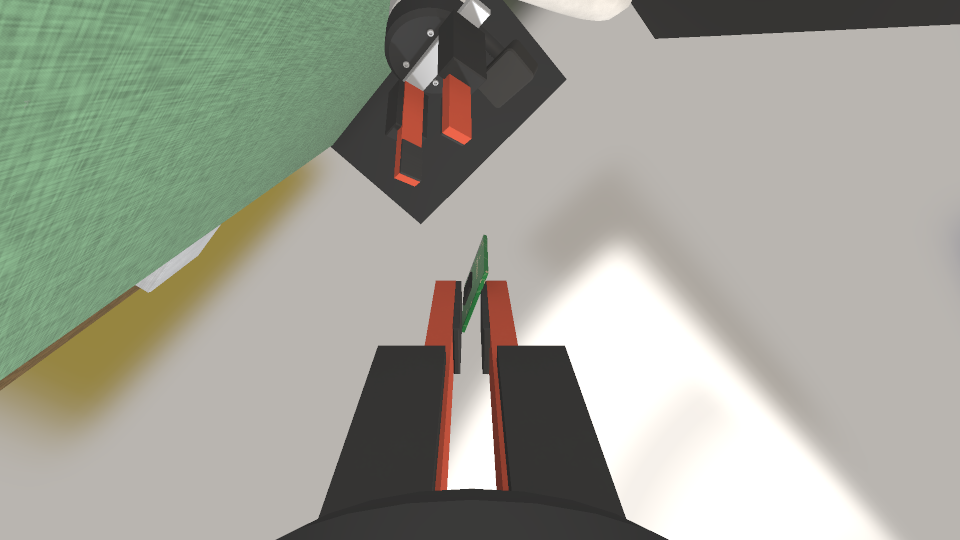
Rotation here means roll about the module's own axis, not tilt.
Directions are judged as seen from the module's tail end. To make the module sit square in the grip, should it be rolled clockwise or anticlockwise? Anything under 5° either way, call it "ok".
Anticlockwise
